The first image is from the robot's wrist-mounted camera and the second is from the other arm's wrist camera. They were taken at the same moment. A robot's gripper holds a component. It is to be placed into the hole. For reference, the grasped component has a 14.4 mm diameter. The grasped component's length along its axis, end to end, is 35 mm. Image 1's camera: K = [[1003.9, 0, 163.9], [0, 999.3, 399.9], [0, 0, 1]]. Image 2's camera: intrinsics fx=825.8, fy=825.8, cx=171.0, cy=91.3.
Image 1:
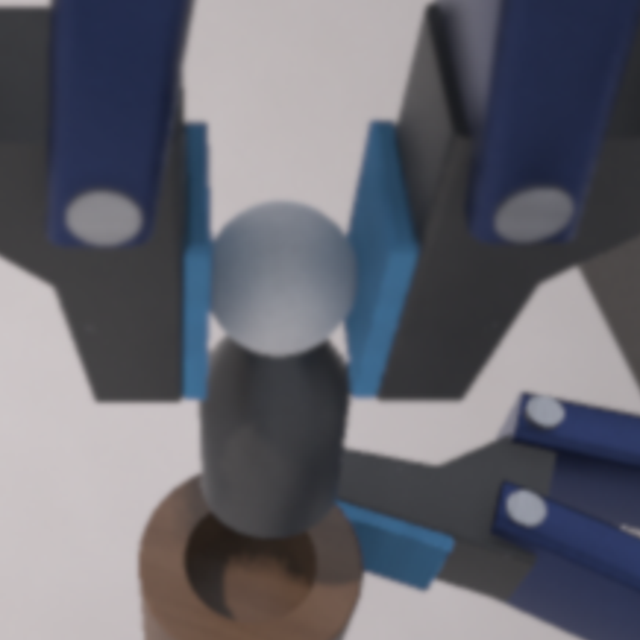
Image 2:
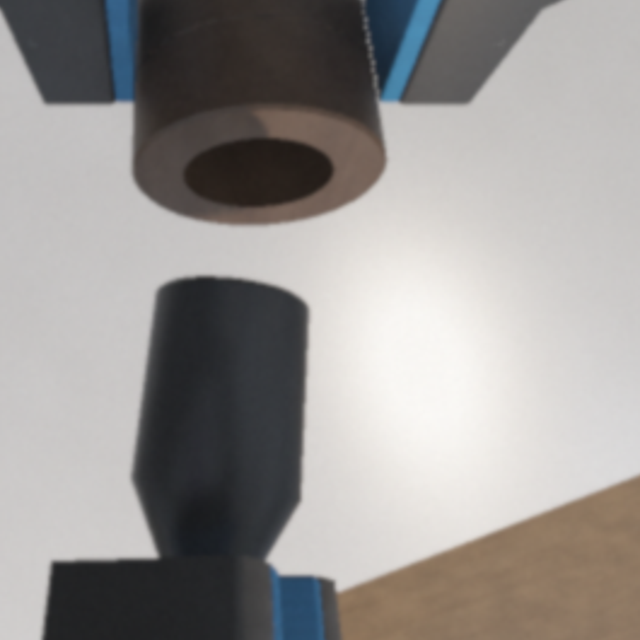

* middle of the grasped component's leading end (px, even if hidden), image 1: (269, 483)
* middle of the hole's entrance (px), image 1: (250, 559)
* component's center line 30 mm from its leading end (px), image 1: (280, 266)
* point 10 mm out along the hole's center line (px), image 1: (255, 520)
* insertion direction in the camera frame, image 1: [0.01, 0.55, 0.84]
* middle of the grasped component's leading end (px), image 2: (232, 297)
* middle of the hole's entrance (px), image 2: (258, 175)
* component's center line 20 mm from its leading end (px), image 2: (210, 540)
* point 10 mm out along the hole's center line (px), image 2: (264, 269)
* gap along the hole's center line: 12.9 mm
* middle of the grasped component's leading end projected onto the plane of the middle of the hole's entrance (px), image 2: (227, 173)
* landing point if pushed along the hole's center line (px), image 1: (261, 536)
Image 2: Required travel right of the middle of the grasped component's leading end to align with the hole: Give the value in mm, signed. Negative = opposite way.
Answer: 3.1
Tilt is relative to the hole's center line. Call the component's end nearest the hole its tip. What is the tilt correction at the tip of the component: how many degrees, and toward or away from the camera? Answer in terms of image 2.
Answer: 4° away from the camera
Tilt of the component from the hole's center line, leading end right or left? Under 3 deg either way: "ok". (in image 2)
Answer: right
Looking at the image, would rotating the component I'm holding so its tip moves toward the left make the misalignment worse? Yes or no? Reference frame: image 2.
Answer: No
